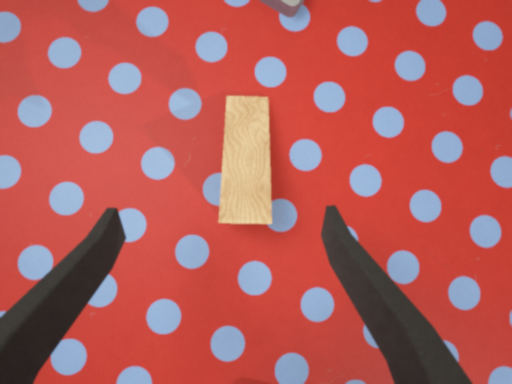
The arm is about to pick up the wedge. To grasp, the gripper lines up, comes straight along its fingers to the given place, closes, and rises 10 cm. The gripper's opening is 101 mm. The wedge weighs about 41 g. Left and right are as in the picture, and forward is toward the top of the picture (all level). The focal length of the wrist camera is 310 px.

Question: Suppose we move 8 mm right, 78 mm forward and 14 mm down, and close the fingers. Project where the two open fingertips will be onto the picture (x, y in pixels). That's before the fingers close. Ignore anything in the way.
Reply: (152, 84) and (328, 85)

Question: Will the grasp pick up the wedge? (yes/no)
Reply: no

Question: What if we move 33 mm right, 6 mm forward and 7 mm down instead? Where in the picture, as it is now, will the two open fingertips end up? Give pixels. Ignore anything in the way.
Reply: (192, 212) and (381, 210)

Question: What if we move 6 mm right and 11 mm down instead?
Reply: (141, 223) and (328, 221)

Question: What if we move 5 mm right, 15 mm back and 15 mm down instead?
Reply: (140, 250) and (325, 247)

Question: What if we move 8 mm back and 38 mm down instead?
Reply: (145, 236) and (307, 234)

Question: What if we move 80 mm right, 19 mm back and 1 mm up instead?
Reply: (282, 262) and (479, 259)

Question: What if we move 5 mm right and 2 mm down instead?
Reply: (132, 223) and (330, 221)

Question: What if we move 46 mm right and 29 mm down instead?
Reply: (219, 222) and (385, 220)

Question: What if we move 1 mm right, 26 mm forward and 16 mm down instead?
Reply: (136, 176) and (315, 175)
